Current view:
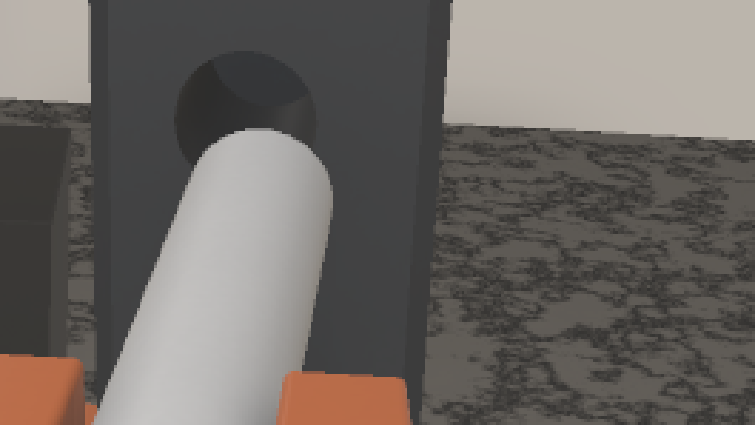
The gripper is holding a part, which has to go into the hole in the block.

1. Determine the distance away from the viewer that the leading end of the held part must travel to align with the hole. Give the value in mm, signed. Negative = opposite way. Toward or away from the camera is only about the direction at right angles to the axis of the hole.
-3.3

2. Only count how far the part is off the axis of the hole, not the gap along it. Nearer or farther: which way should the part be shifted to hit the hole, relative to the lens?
Nearer

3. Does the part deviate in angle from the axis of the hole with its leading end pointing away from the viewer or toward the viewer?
Toward

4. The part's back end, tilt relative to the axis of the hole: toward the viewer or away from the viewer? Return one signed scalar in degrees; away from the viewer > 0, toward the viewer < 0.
3

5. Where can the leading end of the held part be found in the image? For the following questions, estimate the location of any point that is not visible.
(260, 199)

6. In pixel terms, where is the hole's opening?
(245, 123)

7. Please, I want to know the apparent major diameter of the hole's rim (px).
144

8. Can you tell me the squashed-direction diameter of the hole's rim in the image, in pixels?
139

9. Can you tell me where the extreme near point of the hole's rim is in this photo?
(264, 54)

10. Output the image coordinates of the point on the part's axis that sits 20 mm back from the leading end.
(230, 301)

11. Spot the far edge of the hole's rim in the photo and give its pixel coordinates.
(227, 189)

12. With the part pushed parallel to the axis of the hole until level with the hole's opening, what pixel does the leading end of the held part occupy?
(268, 168)

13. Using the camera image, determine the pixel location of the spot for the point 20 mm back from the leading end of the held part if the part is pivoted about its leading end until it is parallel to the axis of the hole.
(238, 288)

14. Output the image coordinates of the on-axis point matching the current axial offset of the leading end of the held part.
(236, 151)
